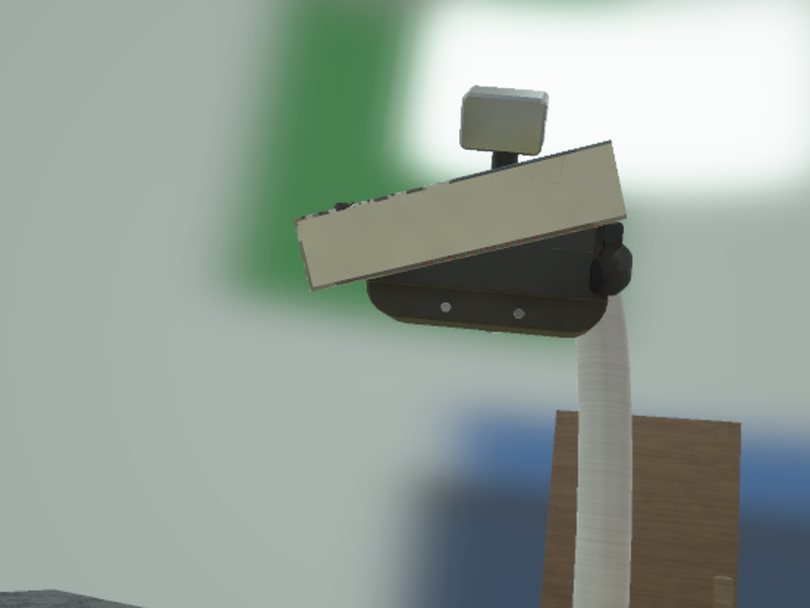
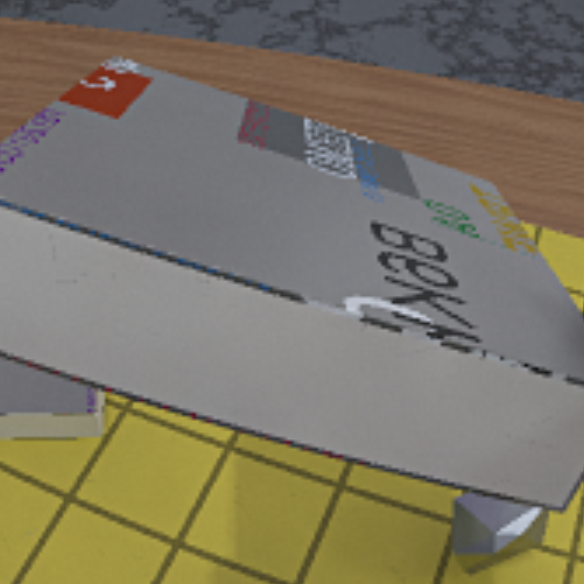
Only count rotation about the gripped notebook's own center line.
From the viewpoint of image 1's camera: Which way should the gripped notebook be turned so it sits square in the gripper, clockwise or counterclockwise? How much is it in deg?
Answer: Clockwise, 17°
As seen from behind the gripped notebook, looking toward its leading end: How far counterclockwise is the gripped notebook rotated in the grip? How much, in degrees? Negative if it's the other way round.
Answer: -17
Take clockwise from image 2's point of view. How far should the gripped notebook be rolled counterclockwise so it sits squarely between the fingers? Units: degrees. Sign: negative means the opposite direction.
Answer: 17
